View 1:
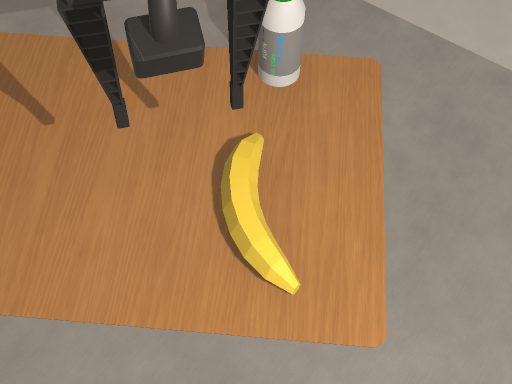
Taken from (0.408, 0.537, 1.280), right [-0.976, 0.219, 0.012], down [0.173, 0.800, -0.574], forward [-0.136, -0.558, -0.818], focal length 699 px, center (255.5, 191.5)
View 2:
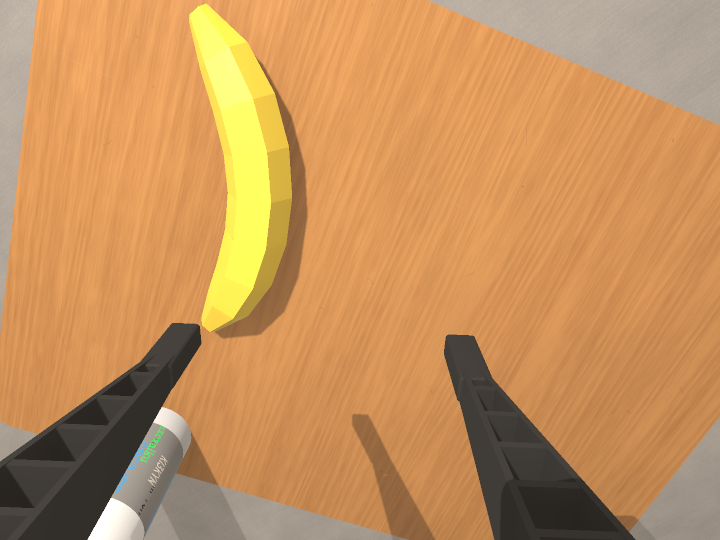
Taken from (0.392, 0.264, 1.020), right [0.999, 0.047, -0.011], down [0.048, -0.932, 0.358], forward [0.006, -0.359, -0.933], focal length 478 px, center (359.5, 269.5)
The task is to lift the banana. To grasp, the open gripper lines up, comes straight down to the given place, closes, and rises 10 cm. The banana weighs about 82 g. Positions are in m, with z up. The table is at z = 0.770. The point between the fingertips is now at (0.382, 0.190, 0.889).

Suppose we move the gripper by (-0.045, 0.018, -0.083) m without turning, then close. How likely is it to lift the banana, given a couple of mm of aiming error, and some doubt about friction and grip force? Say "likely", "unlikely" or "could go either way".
unlikely

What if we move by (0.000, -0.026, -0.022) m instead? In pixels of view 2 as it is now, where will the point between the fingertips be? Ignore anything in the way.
(326, 371)

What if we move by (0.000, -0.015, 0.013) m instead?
(318, 406)

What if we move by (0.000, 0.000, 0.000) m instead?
(322, 339)

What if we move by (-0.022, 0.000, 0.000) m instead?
(251, 336)
